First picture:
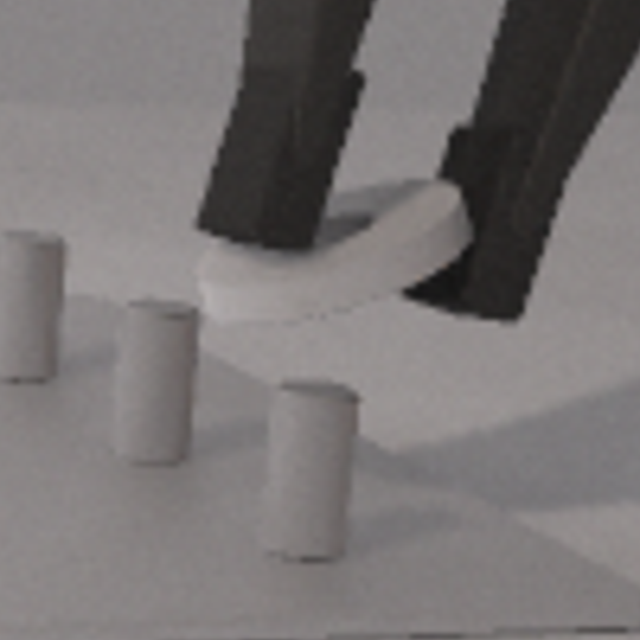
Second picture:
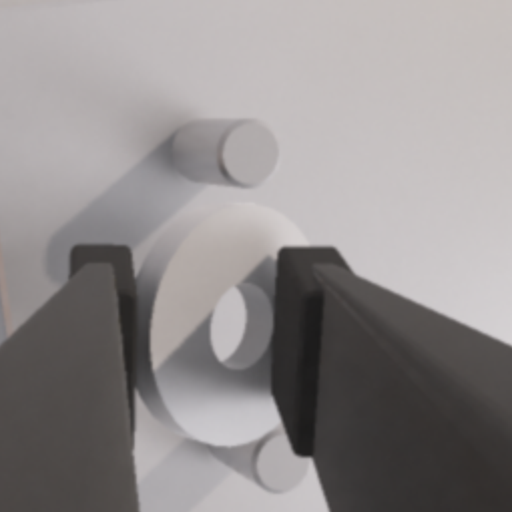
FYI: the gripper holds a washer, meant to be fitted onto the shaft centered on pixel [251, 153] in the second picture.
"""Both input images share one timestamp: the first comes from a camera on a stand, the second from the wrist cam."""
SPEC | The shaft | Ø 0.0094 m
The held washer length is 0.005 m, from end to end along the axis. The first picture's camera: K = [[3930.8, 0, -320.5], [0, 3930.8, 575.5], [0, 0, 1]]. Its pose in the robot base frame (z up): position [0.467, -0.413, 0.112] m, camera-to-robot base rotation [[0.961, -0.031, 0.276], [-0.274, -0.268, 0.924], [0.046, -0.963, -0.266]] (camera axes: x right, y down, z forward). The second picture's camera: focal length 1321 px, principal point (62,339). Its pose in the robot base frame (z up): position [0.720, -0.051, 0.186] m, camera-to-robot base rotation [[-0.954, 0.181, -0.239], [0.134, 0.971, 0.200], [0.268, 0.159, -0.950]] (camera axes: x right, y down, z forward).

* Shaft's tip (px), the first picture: (316,388)
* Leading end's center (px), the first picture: (339,272)
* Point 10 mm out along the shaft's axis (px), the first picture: (325,296)
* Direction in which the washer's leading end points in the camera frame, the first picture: [0.33, 0.90, 0.30]
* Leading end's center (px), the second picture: (215,321)
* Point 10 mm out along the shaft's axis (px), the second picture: (283,155)
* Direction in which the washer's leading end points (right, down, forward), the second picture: [-0.61, -0.13, 0.78]
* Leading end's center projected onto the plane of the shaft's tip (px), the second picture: (191,312)
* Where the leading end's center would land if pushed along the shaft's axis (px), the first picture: (332,347)
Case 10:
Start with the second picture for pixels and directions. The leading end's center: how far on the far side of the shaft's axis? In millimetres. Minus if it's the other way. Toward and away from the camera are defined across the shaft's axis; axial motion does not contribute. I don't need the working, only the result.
-3.4
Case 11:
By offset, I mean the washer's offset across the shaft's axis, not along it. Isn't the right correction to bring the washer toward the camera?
No
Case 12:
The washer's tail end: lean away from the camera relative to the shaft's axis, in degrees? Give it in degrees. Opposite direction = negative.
21
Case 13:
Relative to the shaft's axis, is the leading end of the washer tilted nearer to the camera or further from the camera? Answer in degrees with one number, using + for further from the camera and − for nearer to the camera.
-21
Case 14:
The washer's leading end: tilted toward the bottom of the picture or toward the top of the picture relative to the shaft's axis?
Down
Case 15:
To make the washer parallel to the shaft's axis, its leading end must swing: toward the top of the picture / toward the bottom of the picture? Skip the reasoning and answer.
Up
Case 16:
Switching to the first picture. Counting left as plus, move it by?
1.3 mm
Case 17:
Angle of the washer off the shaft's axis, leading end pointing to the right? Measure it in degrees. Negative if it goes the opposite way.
21
